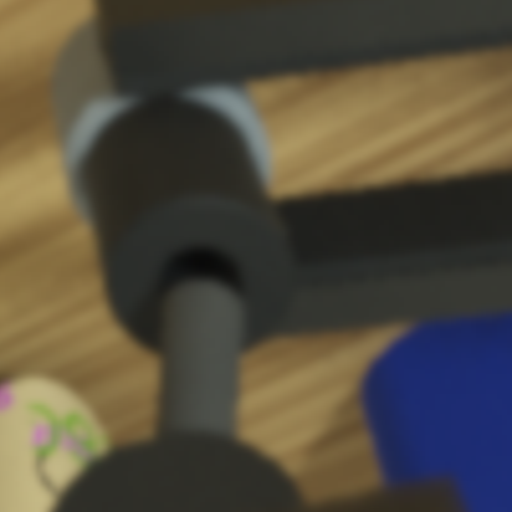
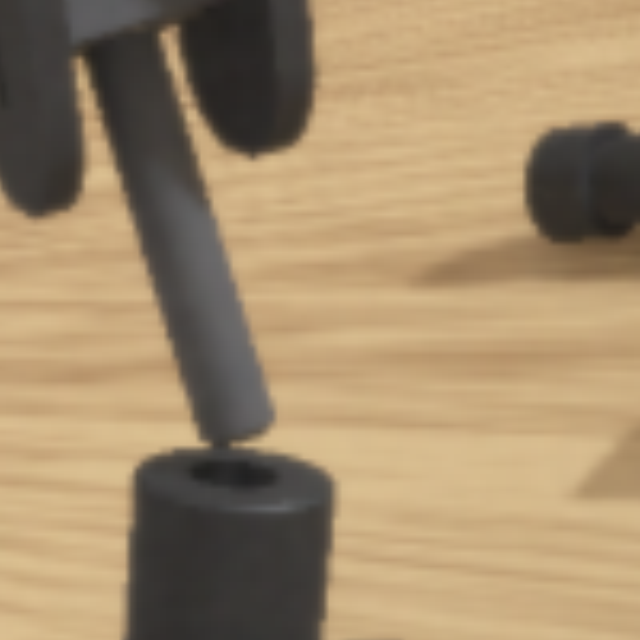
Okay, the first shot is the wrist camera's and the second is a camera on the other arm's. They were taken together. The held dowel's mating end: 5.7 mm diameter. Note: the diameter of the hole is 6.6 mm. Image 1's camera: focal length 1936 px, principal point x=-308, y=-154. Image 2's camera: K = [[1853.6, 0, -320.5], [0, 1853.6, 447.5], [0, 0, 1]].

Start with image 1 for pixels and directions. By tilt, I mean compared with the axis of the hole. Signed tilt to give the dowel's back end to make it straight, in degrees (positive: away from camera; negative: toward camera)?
-16°
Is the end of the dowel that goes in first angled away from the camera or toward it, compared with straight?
toward
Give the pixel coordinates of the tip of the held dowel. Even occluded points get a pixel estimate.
x=204, y=298
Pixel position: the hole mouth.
x=200, y=284
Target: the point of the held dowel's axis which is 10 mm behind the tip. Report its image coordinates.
x=197, y=406
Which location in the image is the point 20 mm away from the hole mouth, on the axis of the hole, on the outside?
x=243, y=437
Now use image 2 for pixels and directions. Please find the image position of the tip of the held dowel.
x=240, y=439
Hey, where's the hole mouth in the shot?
x=234, y=474
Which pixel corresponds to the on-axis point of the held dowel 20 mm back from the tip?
x=161, y=179
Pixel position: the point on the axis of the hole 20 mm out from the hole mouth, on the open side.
x=254, y=206
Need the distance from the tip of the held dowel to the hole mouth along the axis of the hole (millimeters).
2.7
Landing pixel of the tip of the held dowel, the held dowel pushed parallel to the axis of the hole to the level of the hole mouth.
x=238, y=474
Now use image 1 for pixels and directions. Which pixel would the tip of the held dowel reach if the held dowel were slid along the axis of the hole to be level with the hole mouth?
x=199, y=280
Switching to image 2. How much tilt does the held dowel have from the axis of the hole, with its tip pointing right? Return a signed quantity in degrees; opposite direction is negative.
20
